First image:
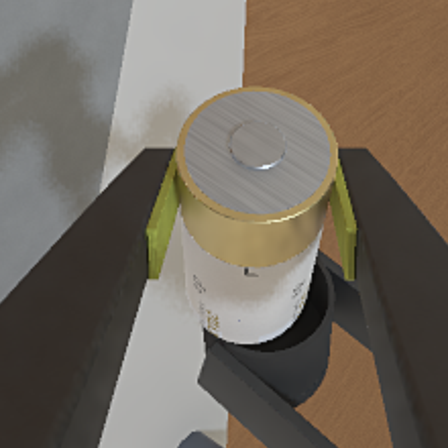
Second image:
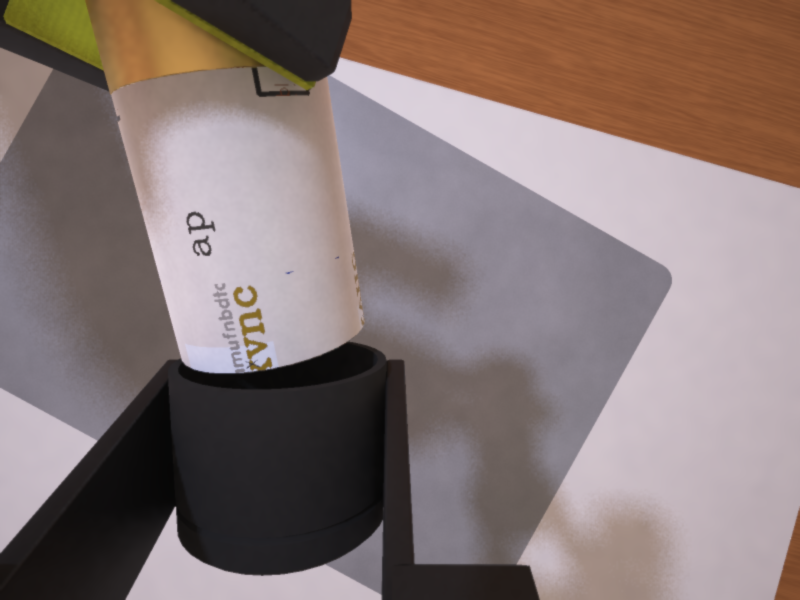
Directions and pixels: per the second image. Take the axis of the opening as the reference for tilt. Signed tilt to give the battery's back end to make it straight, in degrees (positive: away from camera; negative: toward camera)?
+7°
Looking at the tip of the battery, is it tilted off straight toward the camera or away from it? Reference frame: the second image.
Away
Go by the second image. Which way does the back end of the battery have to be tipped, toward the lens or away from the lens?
Away from the lens
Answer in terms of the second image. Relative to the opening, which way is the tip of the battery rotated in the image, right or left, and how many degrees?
Right, 9 degrees
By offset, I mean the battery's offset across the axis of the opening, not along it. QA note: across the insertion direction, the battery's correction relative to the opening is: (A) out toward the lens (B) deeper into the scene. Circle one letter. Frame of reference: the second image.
A
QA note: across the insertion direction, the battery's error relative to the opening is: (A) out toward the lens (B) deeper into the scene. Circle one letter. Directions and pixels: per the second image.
B
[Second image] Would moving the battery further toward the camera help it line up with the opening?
Yes
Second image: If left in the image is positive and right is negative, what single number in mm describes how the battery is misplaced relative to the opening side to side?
+0.9 mm
